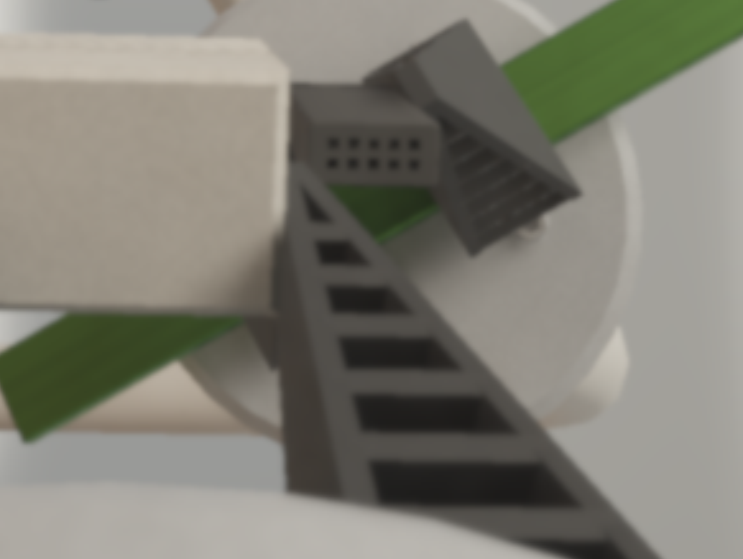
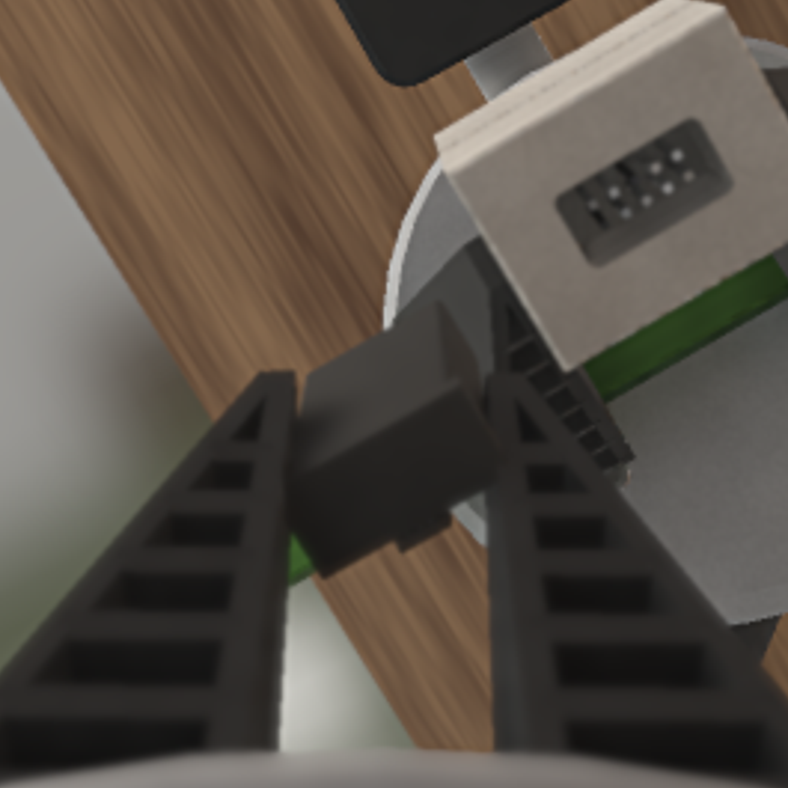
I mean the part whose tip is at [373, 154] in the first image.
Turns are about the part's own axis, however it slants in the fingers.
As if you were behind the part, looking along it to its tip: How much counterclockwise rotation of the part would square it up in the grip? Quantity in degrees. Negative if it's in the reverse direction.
-31.3

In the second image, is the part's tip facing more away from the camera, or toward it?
Away
